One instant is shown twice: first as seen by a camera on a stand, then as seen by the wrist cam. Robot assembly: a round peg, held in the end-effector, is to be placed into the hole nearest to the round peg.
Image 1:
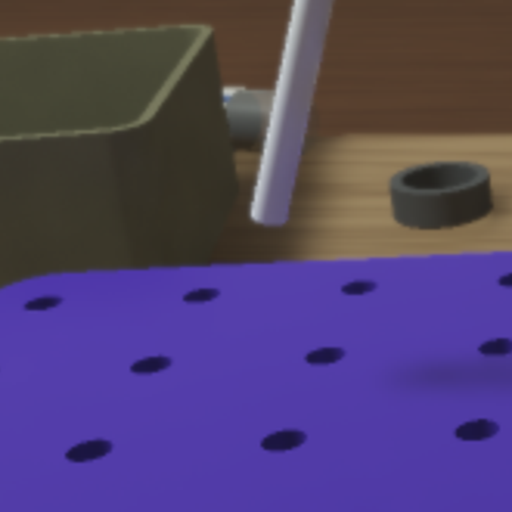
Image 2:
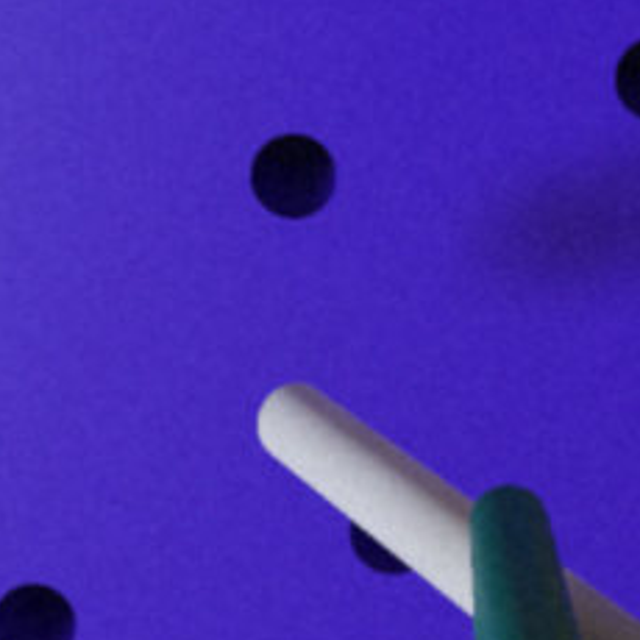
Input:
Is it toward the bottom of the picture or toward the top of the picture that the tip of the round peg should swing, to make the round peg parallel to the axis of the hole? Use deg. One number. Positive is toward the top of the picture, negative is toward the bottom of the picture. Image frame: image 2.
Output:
2
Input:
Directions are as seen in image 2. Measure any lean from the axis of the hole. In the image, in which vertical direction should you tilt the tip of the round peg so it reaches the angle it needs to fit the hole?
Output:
Up
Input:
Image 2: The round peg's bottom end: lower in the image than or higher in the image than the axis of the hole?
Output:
Lower
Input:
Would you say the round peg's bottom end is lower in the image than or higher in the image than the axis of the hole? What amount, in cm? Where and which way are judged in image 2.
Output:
Lower, 0.98 cm
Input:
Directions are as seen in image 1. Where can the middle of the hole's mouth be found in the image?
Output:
(325, 355)
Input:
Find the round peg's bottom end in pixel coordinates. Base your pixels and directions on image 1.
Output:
(268, 217)
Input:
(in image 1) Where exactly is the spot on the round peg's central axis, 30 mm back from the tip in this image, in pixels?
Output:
(307, 34)
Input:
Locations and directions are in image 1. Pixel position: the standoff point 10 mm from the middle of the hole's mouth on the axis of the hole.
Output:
(316, 300)
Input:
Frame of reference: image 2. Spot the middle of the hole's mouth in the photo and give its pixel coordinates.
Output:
(293, 176)
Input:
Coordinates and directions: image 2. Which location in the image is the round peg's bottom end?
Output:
(294, 421)
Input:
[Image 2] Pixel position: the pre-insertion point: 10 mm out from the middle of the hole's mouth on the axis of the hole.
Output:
(294, 208)
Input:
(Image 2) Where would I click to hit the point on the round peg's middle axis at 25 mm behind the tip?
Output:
(446, 536)
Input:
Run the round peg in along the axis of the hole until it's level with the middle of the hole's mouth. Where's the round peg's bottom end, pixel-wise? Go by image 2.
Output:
(292, 305)
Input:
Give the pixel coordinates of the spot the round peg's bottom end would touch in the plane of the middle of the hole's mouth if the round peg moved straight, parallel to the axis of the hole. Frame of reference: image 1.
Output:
(295, 383)
